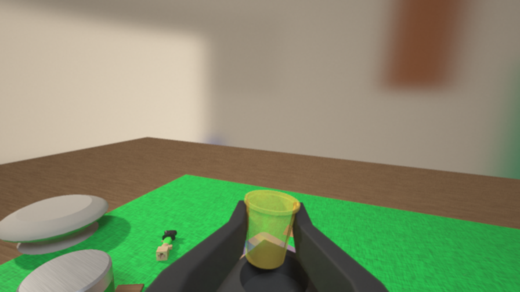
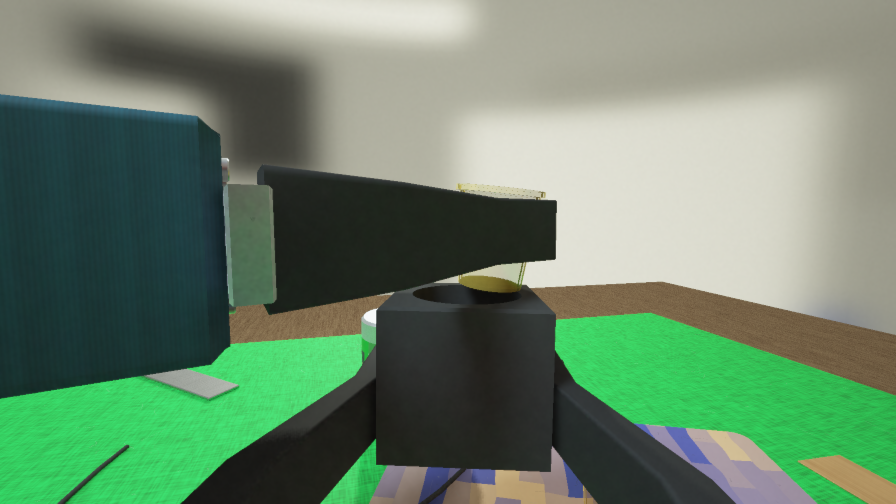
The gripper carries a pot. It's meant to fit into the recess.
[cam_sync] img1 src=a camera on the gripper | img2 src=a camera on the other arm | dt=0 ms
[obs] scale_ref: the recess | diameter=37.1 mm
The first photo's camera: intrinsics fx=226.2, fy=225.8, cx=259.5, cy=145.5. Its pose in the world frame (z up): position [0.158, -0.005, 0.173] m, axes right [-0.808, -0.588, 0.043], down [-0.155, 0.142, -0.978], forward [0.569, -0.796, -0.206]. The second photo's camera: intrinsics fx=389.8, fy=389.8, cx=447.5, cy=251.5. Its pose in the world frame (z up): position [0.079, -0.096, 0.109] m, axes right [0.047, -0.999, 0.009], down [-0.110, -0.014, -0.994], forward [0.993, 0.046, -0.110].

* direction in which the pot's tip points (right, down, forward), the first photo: [-0.12, 0.98, 0.14]
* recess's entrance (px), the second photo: [466, 293]
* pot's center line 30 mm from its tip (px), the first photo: [271, 208]
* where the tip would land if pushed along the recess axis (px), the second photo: [489, 288]
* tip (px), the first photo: [264, 255]
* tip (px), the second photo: [489, 284]
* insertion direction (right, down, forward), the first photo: [-0.01, 0.98, 0.18]
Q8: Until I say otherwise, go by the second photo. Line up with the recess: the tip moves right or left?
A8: left
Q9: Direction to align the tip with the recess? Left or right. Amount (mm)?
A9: left, 8.0 mm
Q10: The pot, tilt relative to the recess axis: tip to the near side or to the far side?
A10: far side
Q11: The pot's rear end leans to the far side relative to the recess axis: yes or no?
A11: no
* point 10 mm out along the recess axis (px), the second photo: [467, 264]
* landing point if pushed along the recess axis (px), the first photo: [264, 257]
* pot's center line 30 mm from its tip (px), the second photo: [499, 203]
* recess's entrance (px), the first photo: [273, 274]
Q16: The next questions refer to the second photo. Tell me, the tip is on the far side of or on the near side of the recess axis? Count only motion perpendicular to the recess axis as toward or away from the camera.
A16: far side
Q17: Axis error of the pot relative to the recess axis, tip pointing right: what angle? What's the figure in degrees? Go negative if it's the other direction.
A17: -6
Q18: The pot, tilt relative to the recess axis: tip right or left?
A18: left
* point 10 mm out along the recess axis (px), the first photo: [274, 258]
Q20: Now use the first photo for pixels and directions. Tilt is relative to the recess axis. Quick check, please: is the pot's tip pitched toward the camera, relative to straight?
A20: Yes
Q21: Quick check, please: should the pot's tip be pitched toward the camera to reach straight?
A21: No
